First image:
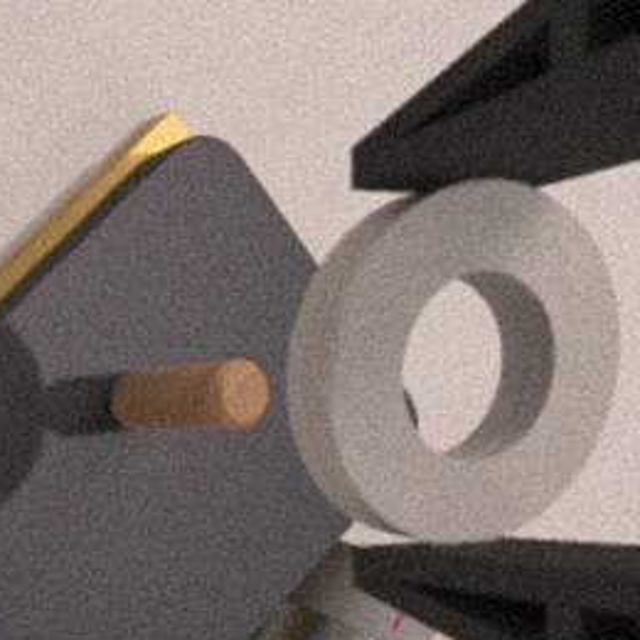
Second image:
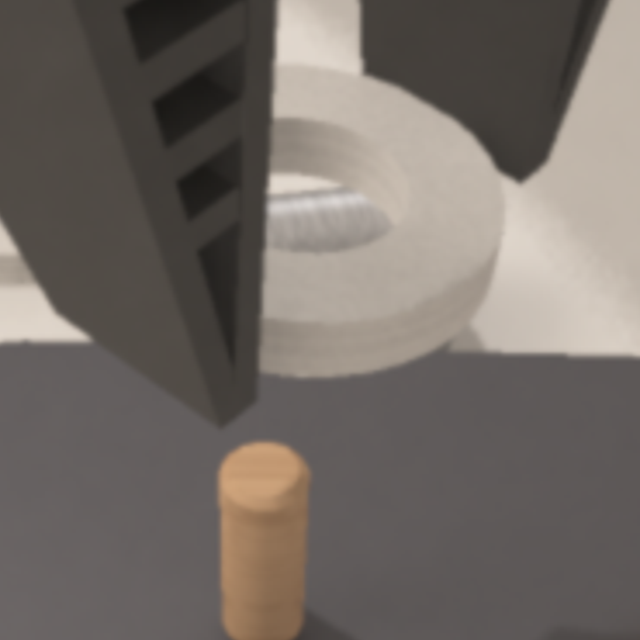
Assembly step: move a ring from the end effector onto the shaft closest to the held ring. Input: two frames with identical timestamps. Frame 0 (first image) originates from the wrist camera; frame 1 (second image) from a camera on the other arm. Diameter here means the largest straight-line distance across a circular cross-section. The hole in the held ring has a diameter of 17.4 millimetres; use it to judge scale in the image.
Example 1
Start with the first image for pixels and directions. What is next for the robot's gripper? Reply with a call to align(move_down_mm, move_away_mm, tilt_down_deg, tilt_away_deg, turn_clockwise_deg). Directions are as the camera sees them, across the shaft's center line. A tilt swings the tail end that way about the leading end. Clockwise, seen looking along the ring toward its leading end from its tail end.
align(1.4, 4.1, -4, 1, 0)
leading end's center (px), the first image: (429, 367)
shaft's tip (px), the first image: (243, 393)
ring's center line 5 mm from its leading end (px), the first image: (474, 367)
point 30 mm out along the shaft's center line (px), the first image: (434, 381)
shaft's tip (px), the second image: (264, 469)
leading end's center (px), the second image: (296, 239)
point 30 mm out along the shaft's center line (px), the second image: (267, 241)
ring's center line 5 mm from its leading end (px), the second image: (301, 190)
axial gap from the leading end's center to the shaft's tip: 33.5 mm
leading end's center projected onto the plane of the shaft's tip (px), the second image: (288, 498)
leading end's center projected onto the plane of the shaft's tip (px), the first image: (215, 384)
